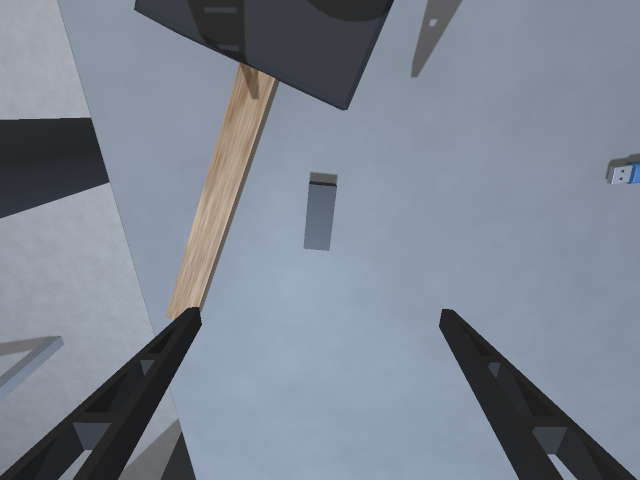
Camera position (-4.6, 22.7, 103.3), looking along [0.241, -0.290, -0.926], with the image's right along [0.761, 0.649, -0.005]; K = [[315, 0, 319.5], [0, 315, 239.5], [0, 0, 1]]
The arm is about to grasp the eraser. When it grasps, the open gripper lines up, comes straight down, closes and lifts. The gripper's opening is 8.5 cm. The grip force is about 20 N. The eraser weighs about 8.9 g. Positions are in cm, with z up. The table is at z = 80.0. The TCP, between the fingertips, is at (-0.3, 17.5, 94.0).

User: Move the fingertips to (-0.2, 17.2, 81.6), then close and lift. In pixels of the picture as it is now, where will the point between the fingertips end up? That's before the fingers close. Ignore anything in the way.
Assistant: (318, 217)

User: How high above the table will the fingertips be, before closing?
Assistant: 1.6 cm

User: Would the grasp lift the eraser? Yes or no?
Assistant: No

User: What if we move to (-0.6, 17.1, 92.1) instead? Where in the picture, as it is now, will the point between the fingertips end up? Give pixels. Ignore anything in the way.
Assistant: (307, 290)

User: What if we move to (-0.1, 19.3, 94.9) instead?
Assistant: (360, 302)
